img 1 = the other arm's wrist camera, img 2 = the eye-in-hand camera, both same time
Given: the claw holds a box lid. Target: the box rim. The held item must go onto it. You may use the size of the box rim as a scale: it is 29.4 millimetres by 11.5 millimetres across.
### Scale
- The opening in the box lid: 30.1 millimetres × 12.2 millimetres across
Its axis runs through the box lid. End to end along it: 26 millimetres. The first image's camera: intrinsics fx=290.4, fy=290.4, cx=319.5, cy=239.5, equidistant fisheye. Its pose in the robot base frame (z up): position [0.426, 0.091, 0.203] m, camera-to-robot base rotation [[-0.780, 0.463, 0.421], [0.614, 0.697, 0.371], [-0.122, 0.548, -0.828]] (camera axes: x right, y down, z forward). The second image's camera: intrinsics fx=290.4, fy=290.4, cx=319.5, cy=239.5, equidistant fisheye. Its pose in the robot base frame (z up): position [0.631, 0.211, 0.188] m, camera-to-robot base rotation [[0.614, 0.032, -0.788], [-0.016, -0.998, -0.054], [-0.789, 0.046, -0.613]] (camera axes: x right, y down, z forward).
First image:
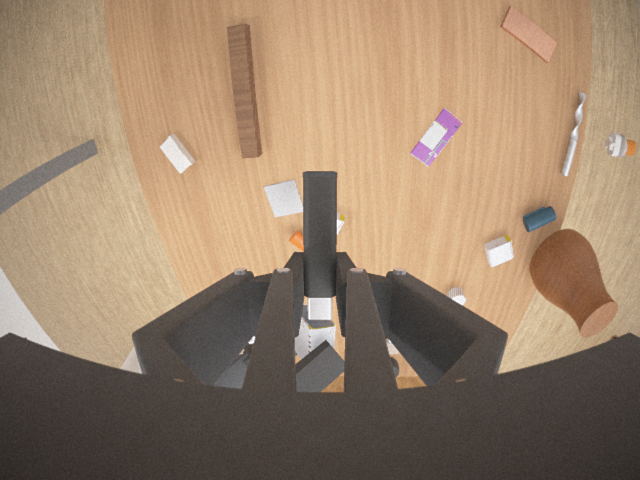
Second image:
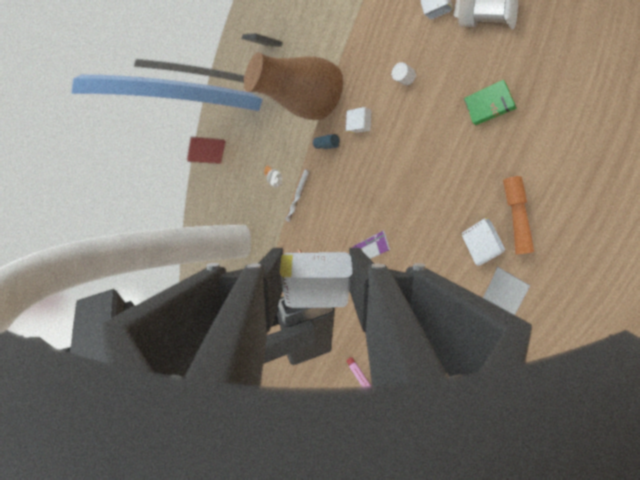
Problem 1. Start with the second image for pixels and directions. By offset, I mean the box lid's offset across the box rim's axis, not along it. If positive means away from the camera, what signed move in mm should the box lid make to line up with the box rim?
+2 mm
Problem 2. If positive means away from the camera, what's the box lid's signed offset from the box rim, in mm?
-2 mm
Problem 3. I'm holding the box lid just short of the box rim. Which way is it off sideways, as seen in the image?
Right.
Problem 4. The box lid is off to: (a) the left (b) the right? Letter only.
b
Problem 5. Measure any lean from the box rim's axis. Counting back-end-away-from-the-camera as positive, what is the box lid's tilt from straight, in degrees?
-2.1 degrees
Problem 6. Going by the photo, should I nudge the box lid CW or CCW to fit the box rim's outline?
Nudge it 22.6° CCW.
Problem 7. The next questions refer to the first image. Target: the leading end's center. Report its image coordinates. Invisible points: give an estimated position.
(312, 315)
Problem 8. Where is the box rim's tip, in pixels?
(319, 307)
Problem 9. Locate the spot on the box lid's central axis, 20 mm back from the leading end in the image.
(311, 346)
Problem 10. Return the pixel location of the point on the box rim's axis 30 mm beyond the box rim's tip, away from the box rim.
(319, 355)
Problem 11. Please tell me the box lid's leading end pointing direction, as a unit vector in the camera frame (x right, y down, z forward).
[0.03, -0.99, -0.16]
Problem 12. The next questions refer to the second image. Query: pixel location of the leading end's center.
(316, 295)
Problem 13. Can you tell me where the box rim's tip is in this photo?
(305, 300)
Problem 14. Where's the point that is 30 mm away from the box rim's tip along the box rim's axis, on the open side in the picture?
(303, 264)
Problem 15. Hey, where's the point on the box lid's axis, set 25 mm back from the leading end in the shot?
(316, 266)
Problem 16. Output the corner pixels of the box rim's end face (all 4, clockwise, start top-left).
(276, 300), (325, 284), (334, 299), (283, 317)
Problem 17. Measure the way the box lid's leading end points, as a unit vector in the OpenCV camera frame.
[0.00, 0.69, 0.72]
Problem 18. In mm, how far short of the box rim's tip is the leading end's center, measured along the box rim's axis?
7 mm
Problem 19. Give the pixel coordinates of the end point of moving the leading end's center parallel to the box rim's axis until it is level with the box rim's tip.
(316, 303)
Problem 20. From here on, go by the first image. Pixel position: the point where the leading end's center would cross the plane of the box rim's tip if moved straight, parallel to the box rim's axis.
(312, 303)
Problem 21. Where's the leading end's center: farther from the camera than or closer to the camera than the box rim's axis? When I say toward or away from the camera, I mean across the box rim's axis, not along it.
farther
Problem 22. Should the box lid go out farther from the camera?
No
